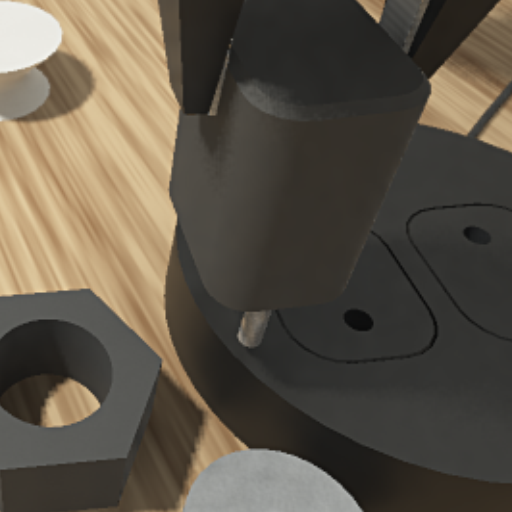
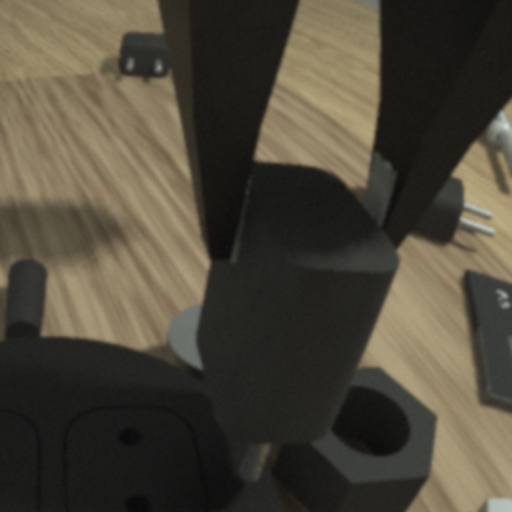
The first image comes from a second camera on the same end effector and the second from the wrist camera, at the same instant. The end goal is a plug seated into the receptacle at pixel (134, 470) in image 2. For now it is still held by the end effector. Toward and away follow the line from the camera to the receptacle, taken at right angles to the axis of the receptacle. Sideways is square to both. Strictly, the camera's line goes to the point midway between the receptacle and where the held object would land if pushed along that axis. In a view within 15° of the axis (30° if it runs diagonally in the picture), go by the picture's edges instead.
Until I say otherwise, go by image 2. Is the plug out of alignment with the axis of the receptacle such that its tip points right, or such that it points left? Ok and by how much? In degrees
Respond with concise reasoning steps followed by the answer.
Tip at [239, 441]
50 mm back along its center line: [297, 254]
If it were straight, that would be at [290, 255]
The difference has a component of 7.8 px right
At about 5.61 px/mm, that's 7.8 / 5.61 = 1.4 mm
Its upper end leans asin(1.4 / 50) = 2° that way, so its tip points left
Final answer: Left, 2 degrees

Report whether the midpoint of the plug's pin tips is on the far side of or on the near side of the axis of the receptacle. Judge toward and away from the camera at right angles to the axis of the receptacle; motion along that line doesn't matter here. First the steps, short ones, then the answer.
Image 2: tip at [239, 441], receptacle at [134, 470]
Image 1: tip at [233, 300], receptacle at [337, 283]
Let g be the gap along the axis, d the offset away from image 2's camera, and s the offset to the right in image 2
s ≈ 21.8 mm
In image 2 it looks 9.0 mm out along the axis: 0.6 g + 0.79 d - 0.1 s = 9.0
In image 1 it looks -10.9 mm out along the axis: 0.71 g - 0.66 d - 0.26 s = -10.9
Solving: g = 3.4 mm, d = 11.6 mm
Final answer: Far side

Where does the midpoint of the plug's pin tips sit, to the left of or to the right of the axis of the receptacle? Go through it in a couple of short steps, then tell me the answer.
Tip at [239, 441], receptacle at [134, 470]
Gap along the axis ≈ 3.4 mm
Pushed straight in, it lands at [236, 451]
Its miss has a component of 96.4 px right
Scale that way ≈ 4.42 px/mm
Offset = 96.4 / 4.42 = 21.8 mm
Final answer: Right
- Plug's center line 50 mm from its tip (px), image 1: [288, 92]
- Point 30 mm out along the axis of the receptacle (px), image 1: [387, 175]
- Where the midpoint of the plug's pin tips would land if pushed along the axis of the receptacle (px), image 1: [229, 310]

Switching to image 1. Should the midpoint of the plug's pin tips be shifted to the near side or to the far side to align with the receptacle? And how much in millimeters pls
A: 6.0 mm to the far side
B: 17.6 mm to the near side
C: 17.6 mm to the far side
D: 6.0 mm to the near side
C

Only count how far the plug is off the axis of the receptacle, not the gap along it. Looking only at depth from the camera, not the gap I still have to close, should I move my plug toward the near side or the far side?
Toward the far side.
